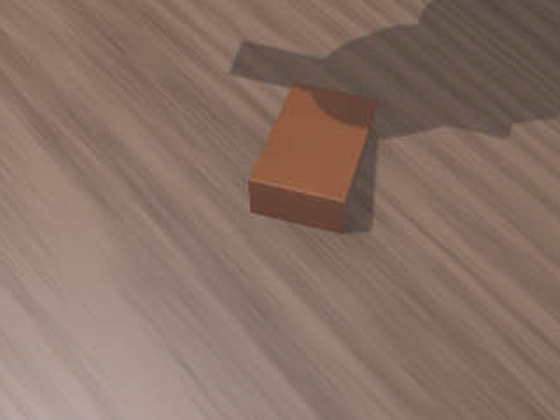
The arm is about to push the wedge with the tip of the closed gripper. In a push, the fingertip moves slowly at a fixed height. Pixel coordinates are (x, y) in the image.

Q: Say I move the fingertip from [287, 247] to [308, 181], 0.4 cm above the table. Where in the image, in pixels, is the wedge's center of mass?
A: [311, 163]

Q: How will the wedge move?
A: It slides along with almost no turn.
